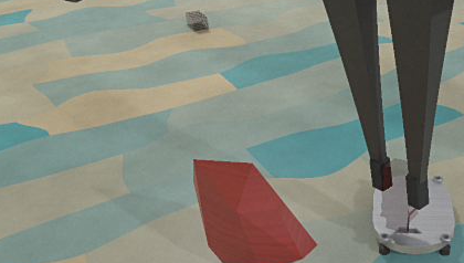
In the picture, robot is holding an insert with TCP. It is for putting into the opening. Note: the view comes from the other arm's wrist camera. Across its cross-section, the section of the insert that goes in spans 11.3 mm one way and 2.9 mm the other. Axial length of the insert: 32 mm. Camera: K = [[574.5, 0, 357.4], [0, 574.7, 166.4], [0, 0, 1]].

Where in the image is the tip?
(398, 229)
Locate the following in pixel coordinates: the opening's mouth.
(407, 230)
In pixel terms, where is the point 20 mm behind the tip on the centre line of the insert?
(401, 190)
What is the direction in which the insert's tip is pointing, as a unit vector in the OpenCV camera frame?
[-0.04, 0.92, 0.39]
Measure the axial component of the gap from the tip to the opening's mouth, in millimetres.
2.5
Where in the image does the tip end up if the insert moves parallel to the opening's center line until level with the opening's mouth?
(398, 233)
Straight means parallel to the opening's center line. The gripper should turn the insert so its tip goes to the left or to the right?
So the tip goes to the right.
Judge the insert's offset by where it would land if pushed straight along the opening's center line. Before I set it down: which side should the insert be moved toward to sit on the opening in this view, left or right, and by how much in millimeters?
Right, 4.1 millimeters
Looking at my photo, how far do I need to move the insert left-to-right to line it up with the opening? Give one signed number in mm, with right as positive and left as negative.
+4.1 mm
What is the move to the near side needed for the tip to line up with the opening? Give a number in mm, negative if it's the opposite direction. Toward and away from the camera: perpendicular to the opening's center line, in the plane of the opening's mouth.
-2.9
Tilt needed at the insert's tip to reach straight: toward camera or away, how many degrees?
Away, 10°
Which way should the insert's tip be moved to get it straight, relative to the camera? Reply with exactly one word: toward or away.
away
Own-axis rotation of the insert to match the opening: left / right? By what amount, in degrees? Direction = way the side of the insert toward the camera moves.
26 deg right
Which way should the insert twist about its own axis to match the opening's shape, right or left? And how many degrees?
26 deg right
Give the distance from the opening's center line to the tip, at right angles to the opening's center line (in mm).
5.0
